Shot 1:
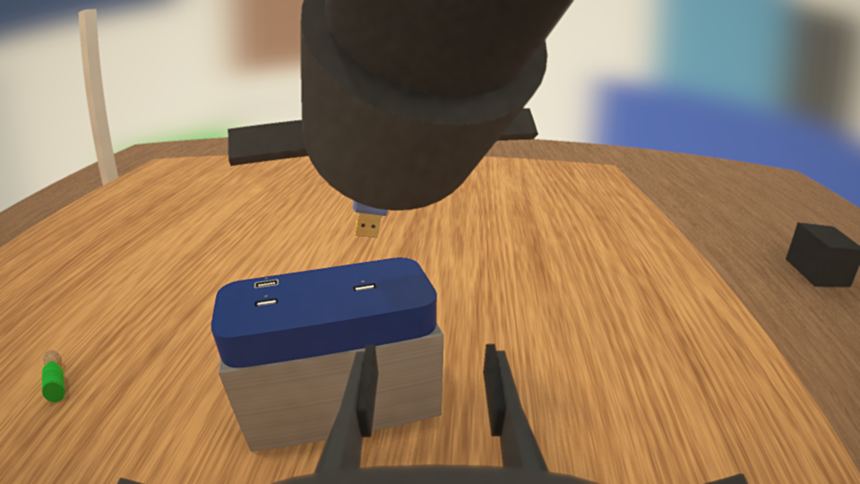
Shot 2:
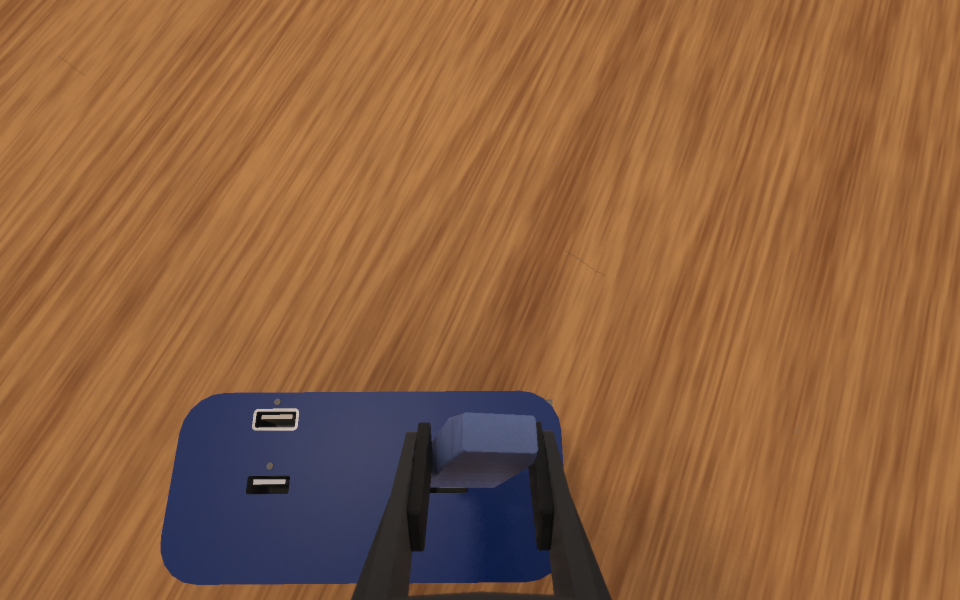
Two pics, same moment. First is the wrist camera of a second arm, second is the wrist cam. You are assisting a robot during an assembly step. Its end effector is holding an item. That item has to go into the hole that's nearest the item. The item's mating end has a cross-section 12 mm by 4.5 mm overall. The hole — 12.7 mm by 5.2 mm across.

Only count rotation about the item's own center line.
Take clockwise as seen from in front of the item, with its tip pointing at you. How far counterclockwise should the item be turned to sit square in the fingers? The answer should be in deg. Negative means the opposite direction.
1.1
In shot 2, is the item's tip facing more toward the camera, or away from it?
away
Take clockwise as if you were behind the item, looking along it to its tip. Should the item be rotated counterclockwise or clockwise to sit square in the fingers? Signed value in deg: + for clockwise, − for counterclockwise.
1.1
